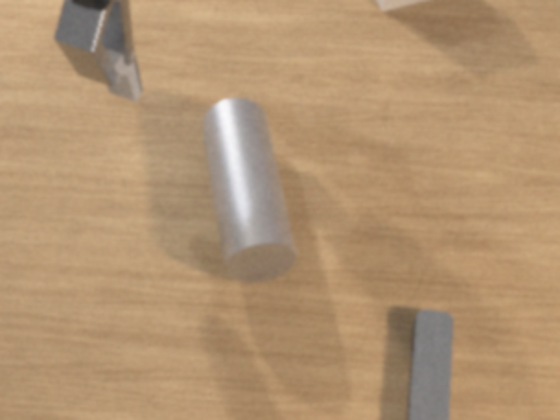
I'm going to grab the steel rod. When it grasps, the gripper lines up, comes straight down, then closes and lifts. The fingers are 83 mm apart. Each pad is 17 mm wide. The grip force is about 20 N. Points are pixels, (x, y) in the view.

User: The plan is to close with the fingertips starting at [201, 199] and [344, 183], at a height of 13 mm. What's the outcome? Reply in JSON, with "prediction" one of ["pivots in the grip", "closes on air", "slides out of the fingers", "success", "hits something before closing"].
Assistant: {"prediction": "success"}
